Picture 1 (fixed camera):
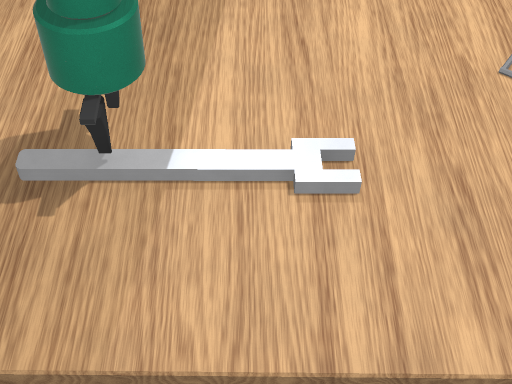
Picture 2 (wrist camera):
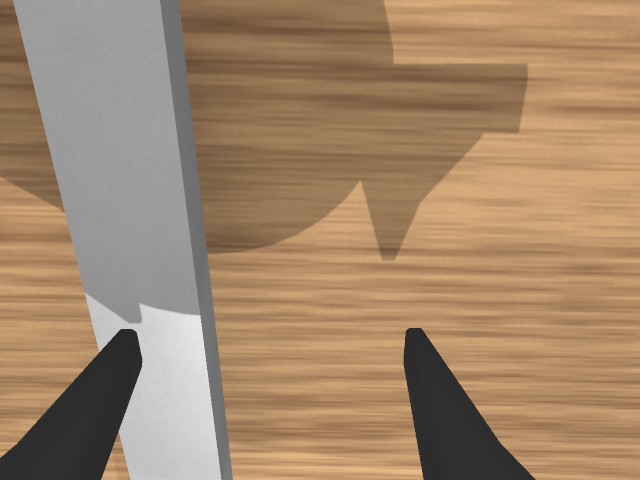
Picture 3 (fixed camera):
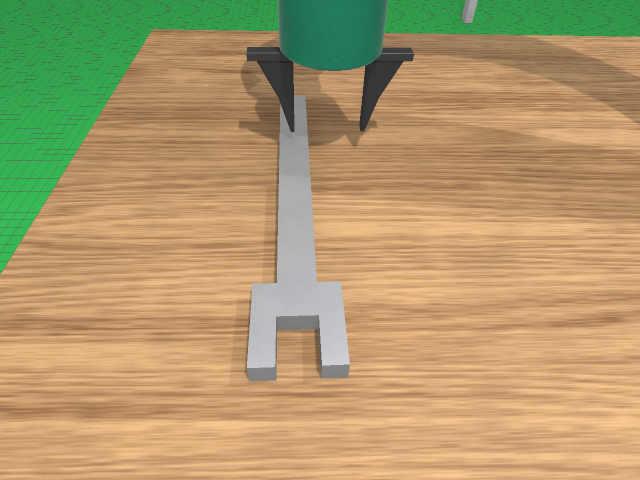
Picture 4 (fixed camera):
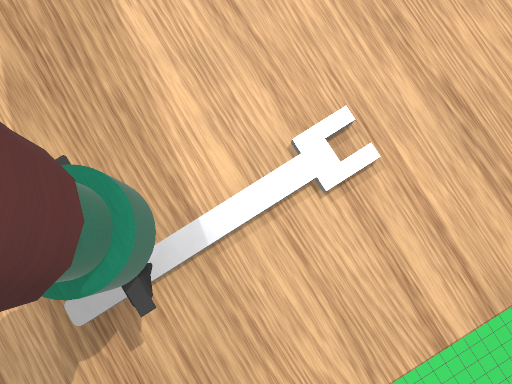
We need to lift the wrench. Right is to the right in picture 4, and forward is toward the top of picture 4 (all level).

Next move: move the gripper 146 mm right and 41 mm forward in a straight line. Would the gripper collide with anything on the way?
No.
